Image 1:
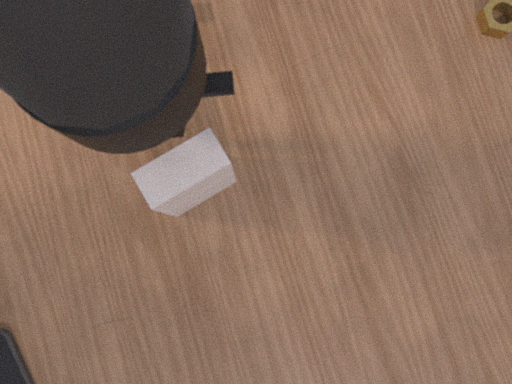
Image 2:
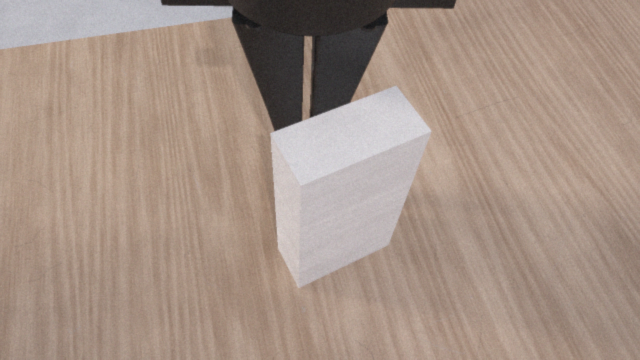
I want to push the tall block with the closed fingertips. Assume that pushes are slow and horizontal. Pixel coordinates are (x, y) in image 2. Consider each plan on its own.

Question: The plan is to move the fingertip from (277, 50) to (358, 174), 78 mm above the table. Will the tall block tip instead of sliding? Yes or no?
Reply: Yes

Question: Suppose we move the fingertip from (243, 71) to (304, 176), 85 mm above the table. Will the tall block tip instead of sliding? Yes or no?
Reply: Yes
